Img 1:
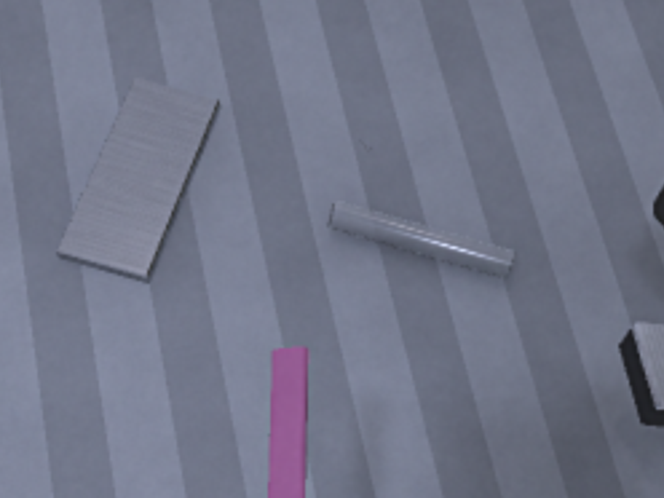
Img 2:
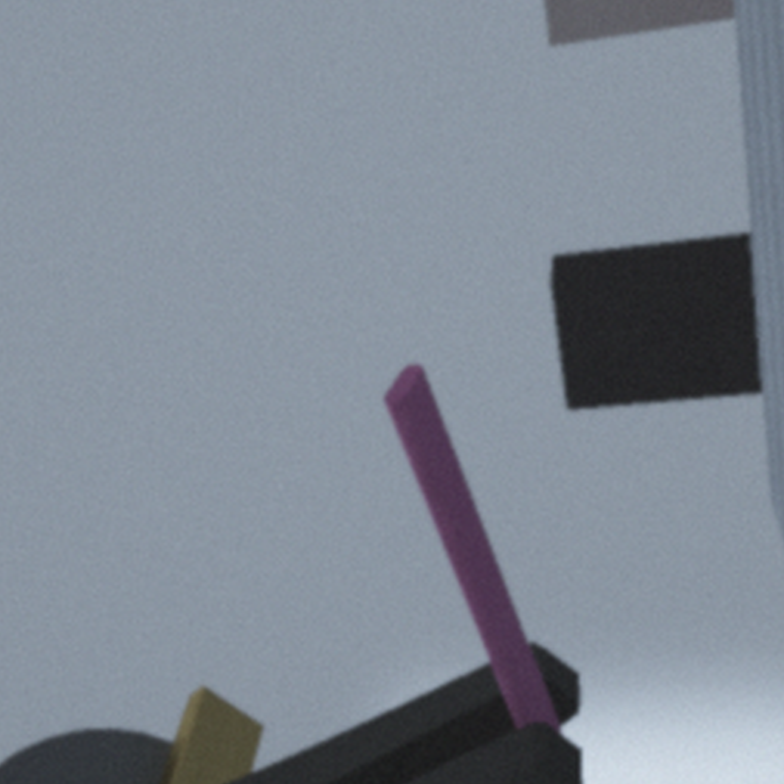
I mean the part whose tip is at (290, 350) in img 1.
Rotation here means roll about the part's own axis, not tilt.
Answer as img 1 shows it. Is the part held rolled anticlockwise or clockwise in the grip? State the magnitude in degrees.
18° anticlockwise
